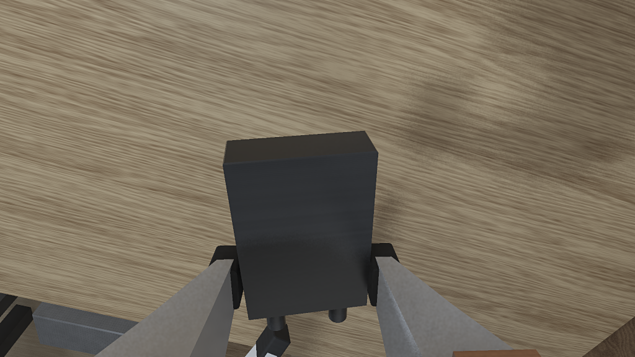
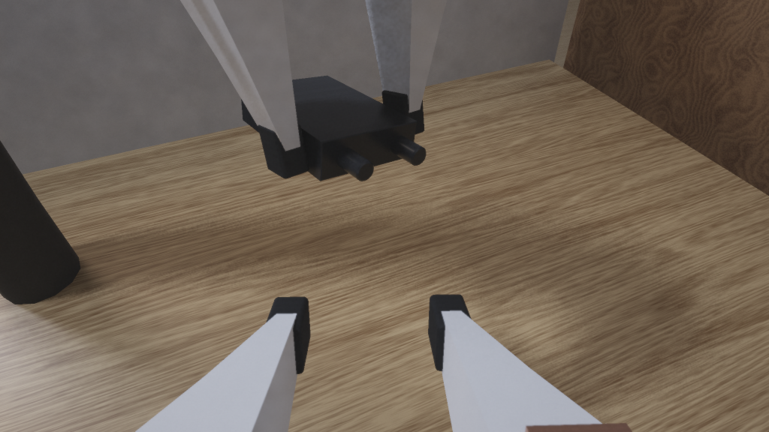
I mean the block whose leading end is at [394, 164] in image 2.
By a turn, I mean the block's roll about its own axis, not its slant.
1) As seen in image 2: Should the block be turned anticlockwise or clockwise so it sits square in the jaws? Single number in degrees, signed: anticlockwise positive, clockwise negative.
+6
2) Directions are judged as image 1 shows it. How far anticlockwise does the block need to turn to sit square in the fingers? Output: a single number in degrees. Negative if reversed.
-6
